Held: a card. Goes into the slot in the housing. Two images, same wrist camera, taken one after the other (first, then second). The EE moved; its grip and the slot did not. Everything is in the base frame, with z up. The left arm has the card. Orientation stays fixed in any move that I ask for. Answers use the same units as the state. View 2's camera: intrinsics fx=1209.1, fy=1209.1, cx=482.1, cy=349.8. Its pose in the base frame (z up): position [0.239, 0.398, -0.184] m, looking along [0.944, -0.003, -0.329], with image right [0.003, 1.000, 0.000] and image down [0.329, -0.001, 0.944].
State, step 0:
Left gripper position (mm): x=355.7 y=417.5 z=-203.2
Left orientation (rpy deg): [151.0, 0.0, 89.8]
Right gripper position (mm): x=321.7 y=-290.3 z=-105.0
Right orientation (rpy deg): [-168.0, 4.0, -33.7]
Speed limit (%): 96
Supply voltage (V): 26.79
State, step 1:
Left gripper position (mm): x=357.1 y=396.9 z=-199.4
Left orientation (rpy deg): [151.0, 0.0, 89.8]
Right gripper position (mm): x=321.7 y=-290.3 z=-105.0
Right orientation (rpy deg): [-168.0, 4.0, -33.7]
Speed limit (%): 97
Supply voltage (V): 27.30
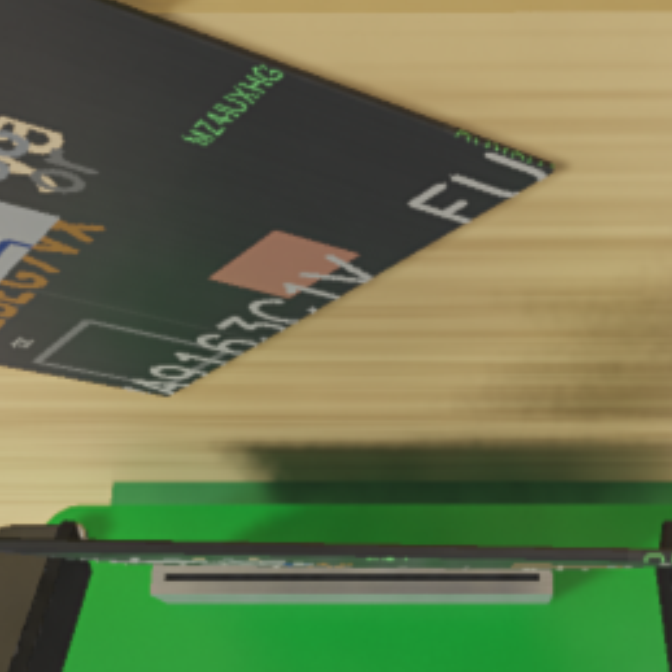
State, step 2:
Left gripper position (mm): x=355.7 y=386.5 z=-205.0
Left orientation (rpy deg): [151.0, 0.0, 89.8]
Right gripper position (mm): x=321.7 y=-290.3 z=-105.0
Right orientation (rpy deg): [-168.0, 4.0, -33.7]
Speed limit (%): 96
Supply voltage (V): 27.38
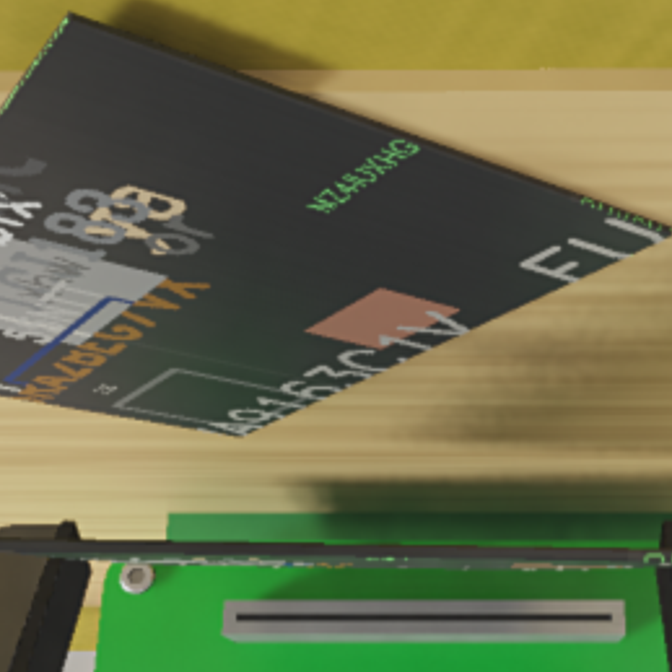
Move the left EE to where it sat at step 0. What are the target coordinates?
x=355.7 y=417.5 z=-203.2
